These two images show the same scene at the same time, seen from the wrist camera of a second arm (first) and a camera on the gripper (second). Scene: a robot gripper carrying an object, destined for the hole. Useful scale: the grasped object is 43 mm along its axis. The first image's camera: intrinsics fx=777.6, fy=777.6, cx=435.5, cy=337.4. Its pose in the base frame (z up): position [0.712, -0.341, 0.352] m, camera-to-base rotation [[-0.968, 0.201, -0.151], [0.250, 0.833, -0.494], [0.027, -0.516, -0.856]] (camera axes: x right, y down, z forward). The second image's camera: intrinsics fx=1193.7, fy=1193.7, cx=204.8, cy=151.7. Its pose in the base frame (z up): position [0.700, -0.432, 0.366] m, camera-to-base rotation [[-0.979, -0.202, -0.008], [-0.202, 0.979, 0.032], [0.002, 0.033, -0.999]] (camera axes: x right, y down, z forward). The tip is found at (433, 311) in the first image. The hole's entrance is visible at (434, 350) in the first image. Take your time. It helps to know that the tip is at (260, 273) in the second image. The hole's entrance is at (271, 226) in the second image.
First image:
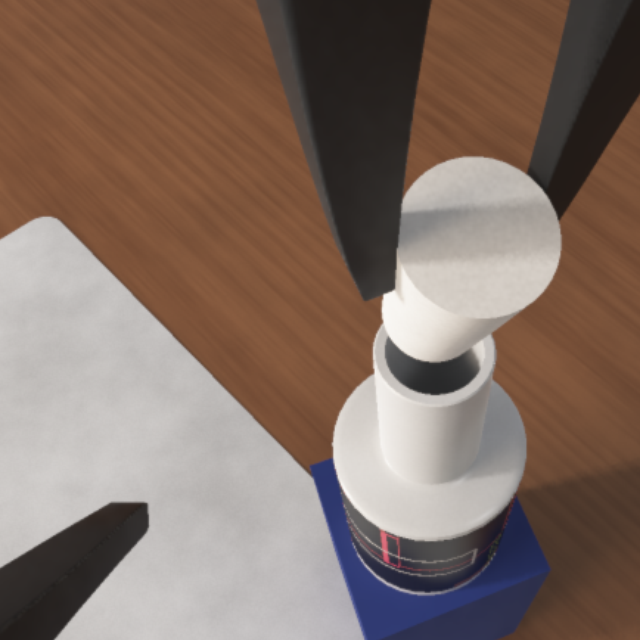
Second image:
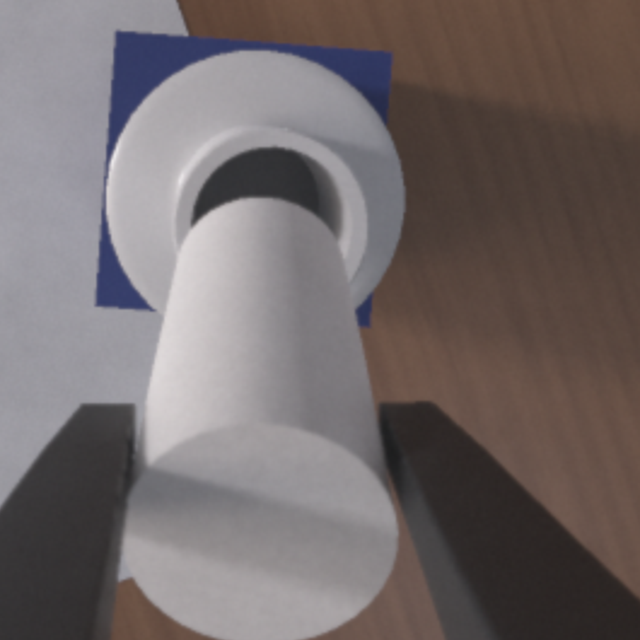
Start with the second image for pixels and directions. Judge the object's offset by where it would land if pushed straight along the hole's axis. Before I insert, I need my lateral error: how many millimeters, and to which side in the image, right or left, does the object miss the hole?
2.4 mm, left

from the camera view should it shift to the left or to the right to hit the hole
to the right

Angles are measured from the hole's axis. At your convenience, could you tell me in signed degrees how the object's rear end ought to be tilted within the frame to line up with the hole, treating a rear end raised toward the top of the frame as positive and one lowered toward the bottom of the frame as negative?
+21°

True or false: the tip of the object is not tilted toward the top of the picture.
False

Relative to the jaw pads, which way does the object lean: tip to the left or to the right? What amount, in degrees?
3° right

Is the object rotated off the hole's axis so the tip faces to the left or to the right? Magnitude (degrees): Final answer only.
3° right

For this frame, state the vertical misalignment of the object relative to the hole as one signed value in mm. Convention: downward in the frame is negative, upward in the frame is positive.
-3.2 mm

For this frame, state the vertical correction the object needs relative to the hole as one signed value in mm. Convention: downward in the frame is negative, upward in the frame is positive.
+3.2 mm

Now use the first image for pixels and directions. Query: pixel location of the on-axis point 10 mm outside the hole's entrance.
(435, 325)

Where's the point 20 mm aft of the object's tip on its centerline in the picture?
(450, 283)

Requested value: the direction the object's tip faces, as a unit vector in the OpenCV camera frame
[-0.14, 0.19, 0.97]

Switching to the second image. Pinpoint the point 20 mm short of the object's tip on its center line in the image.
(259, 372)

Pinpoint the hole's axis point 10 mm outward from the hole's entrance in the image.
(275, 234)

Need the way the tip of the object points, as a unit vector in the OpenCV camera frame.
[0.05, -0.39, 0.92]

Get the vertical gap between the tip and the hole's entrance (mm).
21.1

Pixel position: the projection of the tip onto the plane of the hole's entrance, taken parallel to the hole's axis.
(252, 251)

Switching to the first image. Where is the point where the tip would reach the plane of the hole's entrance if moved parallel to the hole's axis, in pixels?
(431, 367)

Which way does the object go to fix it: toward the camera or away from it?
Away from the camera, 4.0 mm.

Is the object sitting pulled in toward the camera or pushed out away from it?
Pulled in toward the camera, 4.0 mm.

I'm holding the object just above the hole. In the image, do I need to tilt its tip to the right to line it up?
Yes

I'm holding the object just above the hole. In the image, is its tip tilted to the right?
No
